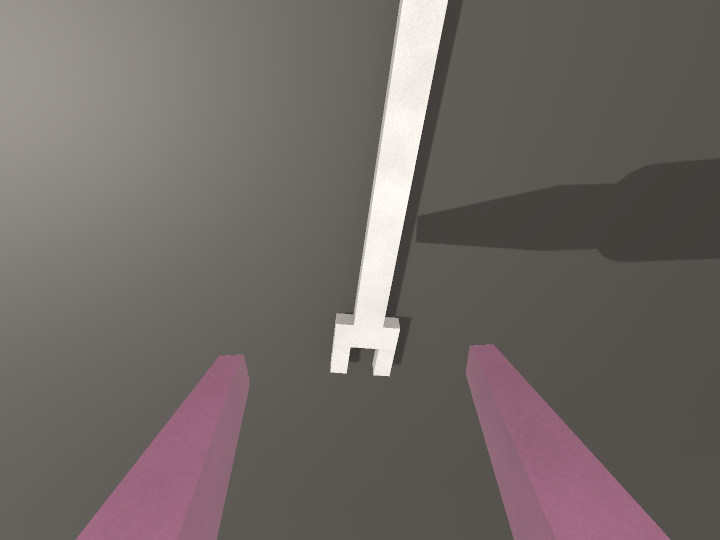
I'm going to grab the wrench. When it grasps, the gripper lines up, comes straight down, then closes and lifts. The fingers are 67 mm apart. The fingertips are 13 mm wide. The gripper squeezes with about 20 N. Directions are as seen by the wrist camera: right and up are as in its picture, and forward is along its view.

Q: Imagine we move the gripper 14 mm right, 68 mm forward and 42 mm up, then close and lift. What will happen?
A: It's held firmly, and lifts cleanly.
